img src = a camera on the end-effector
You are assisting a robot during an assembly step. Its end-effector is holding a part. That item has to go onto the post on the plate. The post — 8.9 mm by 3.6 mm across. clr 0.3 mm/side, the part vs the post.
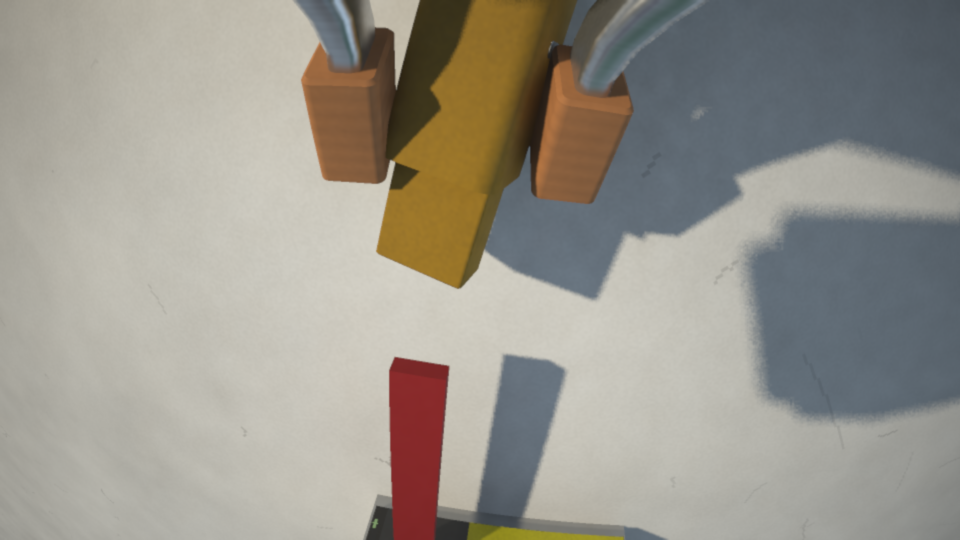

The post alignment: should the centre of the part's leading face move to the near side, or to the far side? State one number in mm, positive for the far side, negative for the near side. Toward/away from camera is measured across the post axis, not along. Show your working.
Leading end at (427, 261), post at (419, 368)
Gap along the axis ≈ 17.6 mm
Pushed straight on, it lands at (422, 360)
Its miss has a component of 7.9 px to the far side
Scale that way ≈ 4.02 px/mm
Offset = 7.9 / 4.02 = 2.0 mm
=> -2.0

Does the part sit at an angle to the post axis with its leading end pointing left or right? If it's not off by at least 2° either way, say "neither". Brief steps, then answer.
Leading end at (427, 261)
30 mm back along its center line: (487, 47)
If it were straight, that would be at (445, 39)
The difference has a component of 42.8 px right
At about 8.37 px/mm, that's 42.8 / 8.37 = 5.1 mm
Its rear end leans asin(5.1 / 30) = 10° that way, so its leading end points left
=> left

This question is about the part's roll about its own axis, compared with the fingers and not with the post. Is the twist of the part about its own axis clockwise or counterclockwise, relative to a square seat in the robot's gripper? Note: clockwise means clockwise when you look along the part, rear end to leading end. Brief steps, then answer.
Across its leading end, its midline runs from (387, 244) to (469, 279)
Square in the fingers, that would run from (382, 250) to (472, 272)
So it's rolled about 20° clockwise
=> clockwise

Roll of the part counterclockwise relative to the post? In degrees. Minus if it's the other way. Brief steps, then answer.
Across its leading end, its midline runs from (387, 244) to (469, 279)
Matched to the post, that would run from (383, 248) to (472, 275)
So it's rolled about 13° clockwise
=> -13

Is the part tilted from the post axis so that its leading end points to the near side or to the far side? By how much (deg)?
1° to the far side

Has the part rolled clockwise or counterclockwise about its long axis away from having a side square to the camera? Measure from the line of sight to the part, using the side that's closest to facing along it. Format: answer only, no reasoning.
clockwise
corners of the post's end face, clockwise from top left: (394, 356), (449, 365), (445, 380), (388, 370)
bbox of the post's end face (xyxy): [388, 356, 449, 380]
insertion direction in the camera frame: [-0.11, 0.88, 0.47]
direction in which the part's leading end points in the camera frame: [-0.28, 0.84, 0.46]
